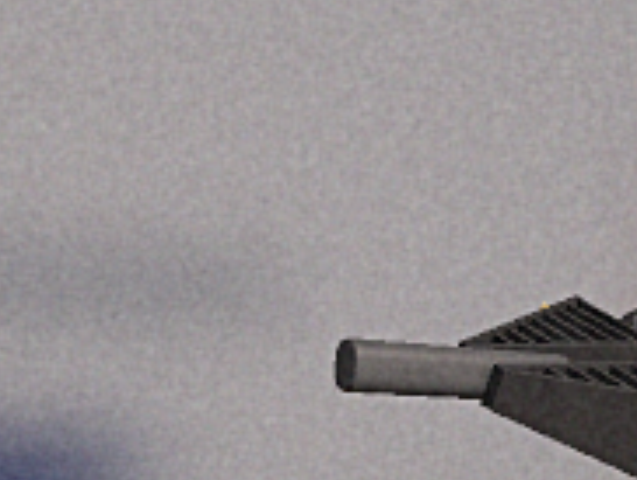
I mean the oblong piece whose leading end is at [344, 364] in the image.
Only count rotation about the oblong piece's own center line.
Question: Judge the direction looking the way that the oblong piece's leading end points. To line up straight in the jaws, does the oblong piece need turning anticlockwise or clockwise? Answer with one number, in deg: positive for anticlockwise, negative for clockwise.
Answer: 20.7
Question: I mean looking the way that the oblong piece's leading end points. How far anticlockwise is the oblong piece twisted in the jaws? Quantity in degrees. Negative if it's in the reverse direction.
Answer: -20.7
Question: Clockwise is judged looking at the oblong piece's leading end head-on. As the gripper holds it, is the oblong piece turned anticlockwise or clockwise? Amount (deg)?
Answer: Anticlockwise, 20.7 degrees
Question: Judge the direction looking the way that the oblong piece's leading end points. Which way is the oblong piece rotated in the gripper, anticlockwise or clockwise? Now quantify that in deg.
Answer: Clockwise, 20.7 degrees
